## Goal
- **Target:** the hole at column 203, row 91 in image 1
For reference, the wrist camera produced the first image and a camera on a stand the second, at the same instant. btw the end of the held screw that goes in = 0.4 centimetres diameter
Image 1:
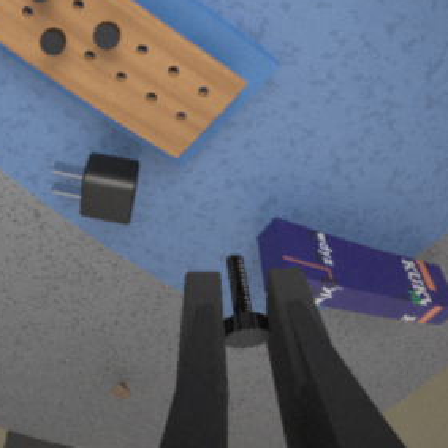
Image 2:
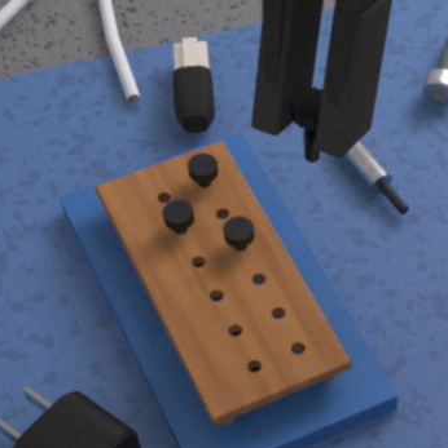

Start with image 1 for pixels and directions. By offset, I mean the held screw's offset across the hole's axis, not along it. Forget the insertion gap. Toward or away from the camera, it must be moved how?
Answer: Away from the camera
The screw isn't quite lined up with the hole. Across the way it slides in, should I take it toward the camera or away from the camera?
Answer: away
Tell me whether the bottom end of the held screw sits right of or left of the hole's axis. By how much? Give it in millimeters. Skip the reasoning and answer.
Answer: 5.6 mm right
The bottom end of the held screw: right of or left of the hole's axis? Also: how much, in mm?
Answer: 5.6 mm right
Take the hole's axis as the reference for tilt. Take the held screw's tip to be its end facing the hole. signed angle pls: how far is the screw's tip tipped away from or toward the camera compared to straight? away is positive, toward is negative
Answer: -4.4°
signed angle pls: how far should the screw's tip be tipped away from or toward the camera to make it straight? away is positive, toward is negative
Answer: +4.4°
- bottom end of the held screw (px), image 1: (234, 258)
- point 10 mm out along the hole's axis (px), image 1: (204, 105)
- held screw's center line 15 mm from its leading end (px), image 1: (243, 315)
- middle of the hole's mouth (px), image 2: (298, 348)
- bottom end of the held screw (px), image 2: (312, 156)
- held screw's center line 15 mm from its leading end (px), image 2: (311, 118)
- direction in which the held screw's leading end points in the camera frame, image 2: [-0.04, 0.44, 0.90]
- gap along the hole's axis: 84.6 mm
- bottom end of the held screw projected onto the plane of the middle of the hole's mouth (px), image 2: (320, 344)
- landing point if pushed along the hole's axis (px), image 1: (217, 82)
